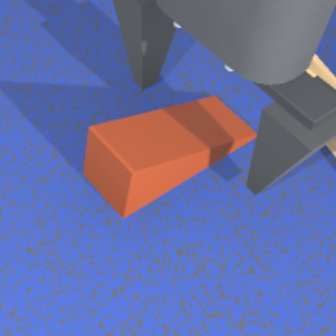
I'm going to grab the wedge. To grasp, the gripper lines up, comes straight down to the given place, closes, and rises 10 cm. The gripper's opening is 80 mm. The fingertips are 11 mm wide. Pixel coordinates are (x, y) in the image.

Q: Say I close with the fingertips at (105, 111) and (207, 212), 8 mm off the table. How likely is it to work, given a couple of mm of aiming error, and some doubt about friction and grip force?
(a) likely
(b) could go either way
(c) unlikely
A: a
